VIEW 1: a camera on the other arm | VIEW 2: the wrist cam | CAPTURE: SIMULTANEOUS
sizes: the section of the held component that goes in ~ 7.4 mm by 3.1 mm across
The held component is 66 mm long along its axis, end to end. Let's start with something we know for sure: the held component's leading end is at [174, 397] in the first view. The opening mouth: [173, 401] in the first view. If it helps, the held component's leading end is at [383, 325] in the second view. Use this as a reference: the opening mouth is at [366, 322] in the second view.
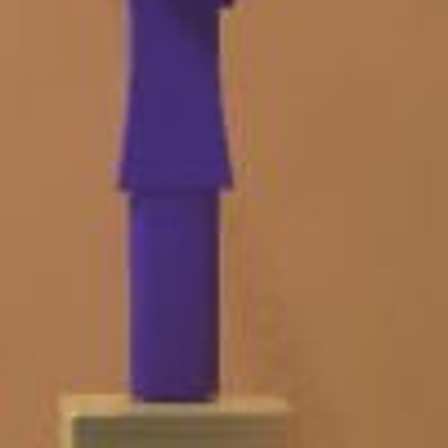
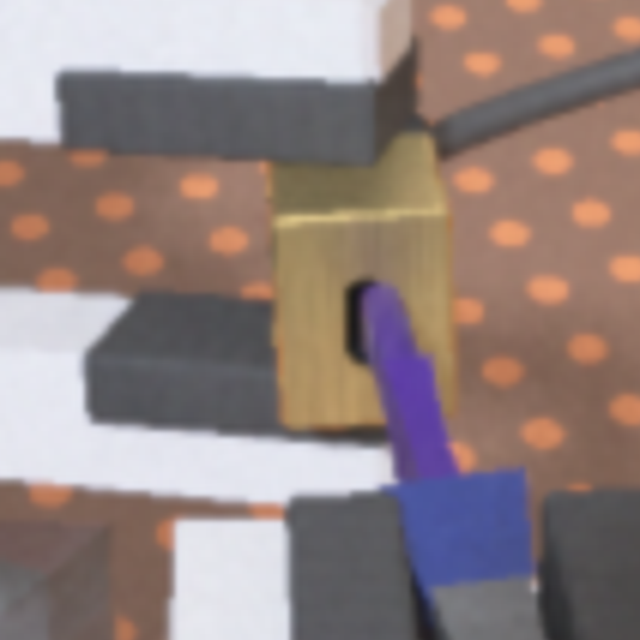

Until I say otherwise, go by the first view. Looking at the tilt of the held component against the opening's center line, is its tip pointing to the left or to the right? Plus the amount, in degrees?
0 degrees
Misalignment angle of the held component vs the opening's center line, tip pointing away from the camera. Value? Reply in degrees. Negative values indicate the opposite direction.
-3
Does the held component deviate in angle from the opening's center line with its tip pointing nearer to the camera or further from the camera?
nearer
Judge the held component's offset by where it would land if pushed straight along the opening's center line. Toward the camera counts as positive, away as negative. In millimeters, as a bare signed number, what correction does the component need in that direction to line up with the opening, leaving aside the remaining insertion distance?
1.4
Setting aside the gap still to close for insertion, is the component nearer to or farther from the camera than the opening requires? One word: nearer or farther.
farther
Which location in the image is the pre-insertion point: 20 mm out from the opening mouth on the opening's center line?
[174, 152]
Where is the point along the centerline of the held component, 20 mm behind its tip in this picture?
[173, 150]
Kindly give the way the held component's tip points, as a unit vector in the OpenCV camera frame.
[0.01, 1.00, 0.07]
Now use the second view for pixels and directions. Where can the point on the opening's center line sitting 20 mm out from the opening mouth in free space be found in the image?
[383, 434]
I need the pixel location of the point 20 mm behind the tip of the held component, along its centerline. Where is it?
[417, 435]
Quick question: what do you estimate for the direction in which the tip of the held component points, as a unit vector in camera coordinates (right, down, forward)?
[-0.08, -0.44, 0.90]
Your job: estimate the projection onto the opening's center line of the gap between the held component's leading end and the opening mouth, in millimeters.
0.2 mm
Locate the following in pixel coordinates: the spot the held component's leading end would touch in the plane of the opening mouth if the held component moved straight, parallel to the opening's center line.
[383, 323]
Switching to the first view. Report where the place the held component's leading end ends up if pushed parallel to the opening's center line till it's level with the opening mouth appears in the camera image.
[174, 400]
